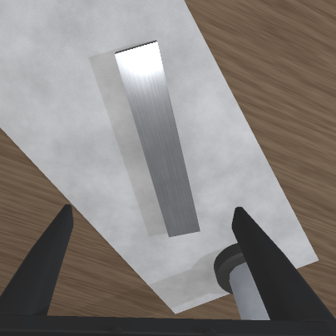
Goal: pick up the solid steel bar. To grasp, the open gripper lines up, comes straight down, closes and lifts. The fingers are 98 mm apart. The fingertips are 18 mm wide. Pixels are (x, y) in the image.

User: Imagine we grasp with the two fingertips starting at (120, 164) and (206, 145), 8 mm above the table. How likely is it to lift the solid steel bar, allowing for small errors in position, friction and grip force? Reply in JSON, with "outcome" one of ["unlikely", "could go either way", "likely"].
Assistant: {"outcome": "likely"}
